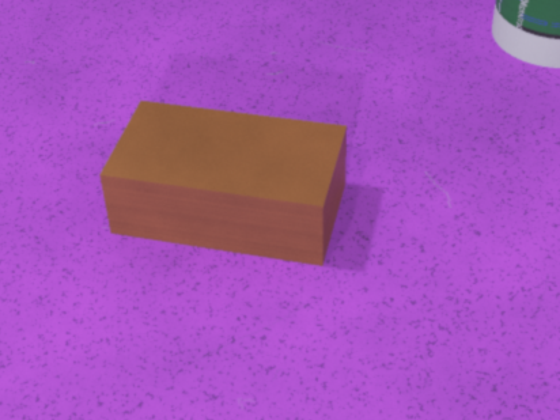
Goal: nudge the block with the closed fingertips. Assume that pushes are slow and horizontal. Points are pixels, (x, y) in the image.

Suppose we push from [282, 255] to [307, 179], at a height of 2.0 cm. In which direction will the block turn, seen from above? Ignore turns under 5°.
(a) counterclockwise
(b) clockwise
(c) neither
a

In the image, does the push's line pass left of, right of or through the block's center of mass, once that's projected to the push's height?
Right of it

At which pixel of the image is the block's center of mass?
[227, 179]

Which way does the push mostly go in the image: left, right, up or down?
up
